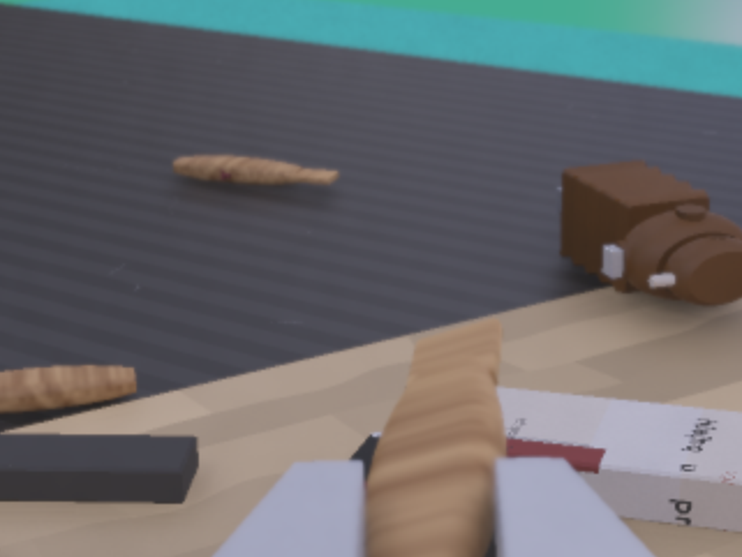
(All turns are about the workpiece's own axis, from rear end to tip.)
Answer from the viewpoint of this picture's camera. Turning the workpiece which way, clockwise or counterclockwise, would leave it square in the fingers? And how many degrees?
clockwise, 18°
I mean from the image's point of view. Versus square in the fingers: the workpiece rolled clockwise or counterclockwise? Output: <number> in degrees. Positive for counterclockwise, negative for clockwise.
18
